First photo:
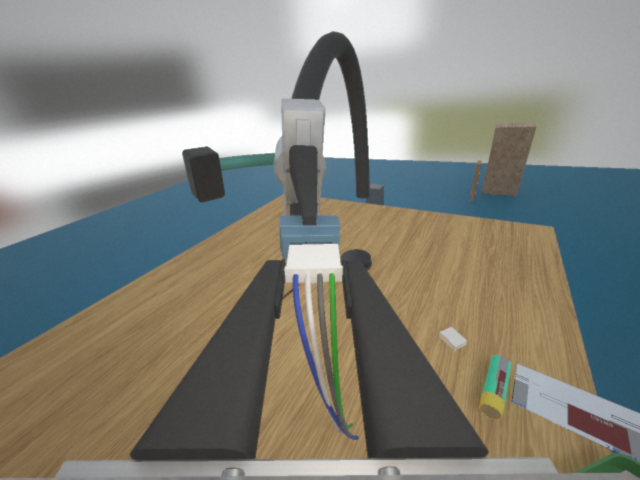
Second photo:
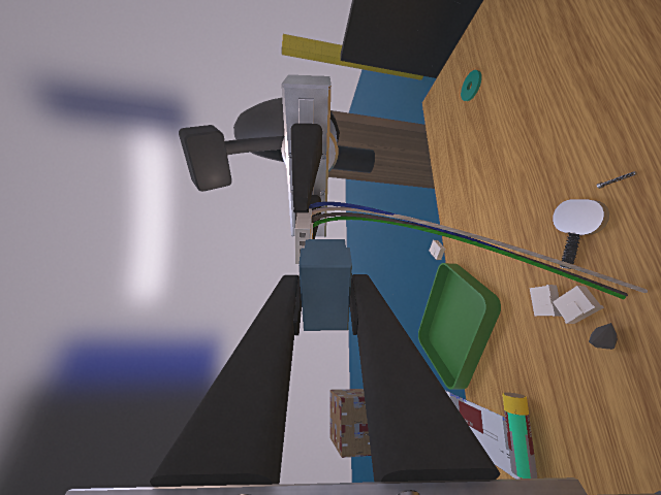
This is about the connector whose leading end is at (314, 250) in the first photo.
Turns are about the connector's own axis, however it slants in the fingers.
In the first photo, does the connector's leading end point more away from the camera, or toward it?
Away
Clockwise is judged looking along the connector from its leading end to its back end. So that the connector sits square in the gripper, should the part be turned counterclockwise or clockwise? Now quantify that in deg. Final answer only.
Counterclockwise, 2°
